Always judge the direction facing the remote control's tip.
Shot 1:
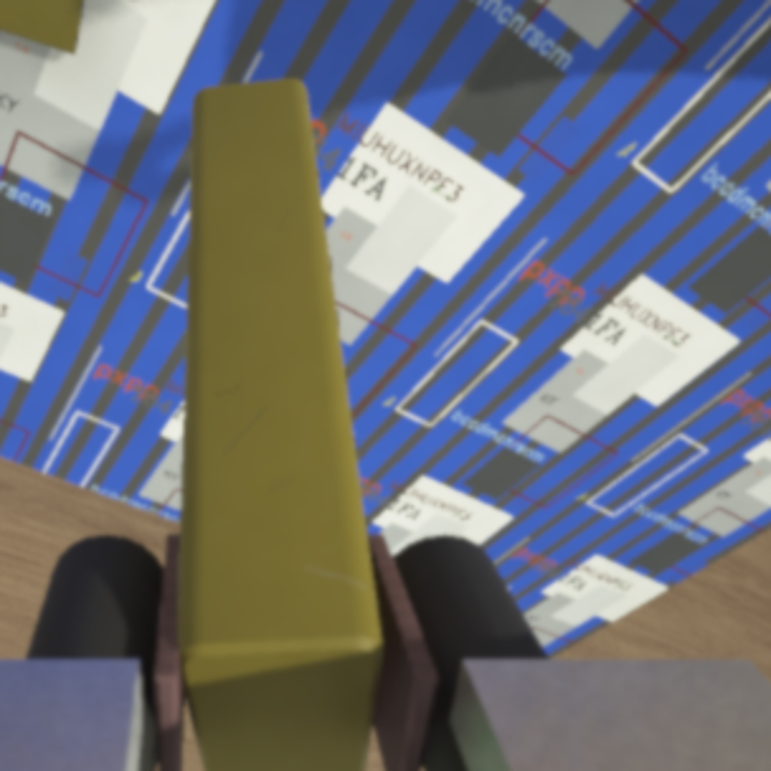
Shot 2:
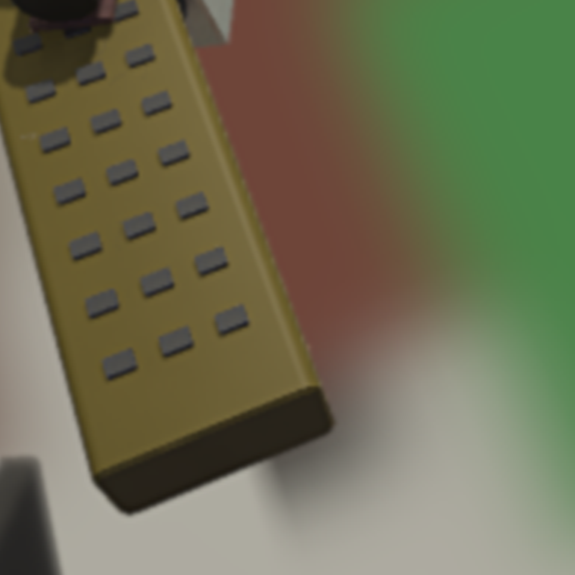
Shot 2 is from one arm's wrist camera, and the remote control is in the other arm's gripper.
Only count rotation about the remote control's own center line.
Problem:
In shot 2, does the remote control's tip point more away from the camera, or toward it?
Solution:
toward

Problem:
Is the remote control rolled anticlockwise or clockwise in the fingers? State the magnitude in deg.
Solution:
clockwise, 6 degrees
